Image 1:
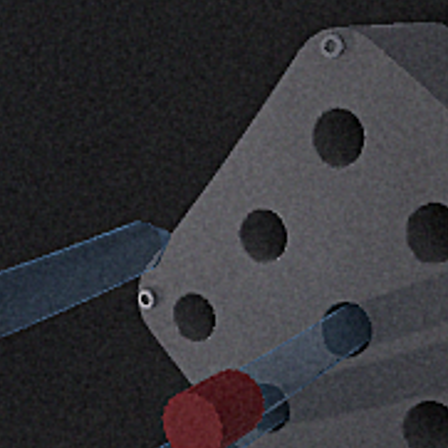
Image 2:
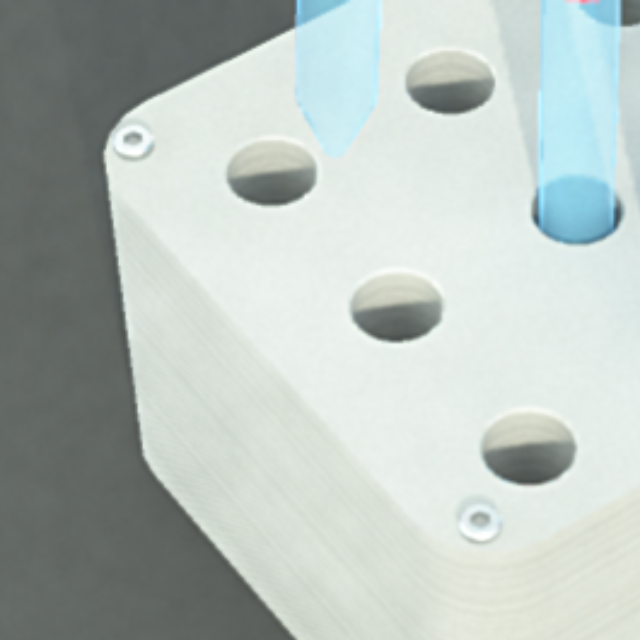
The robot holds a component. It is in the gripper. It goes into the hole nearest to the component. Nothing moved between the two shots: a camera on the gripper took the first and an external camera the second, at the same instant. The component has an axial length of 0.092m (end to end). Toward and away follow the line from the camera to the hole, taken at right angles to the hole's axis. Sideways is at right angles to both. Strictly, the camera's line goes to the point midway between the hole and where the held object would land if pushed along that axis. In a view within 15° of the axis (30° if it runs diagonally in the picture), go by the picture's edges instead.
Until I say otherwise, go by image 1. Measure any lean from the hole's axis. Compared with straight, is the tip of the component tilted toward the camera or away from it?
The tip is tilted 5° away from the camera.
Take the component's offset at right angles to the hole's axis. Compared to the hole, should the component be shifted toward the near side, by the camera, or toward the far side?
Toward the near side, 1 mm.
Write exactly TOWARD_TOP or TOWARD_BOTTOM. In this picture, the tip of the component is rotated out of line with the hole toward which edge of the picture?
TOWARD_TOP
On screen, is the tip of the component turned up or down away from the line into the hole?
up
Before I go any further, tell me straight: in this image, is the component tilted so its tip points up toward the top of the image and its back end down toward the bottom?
Yes
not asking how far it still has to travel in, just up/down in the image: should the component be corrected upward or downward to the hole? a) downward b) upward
a
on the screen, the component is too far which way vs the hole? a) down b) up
b
